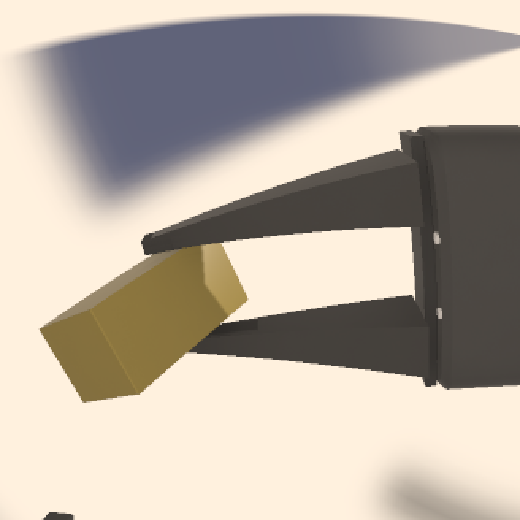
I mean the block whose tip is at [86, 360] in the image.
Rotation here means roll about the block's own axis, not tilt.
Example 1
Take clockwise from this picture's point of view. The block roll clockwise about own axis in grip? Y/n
no
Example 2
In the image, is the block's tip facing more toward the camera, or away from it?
toward
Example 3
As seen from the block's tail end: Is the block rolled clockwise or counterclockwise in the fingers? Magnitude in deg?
clockwise, 16°
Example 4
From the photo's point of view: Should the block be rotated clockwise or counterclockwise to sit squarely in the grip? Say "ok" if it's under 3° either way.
clockwise
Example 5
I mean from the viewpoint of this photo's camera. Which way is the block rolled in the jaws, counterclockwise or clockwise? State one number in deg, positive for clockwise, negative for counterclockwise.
-16
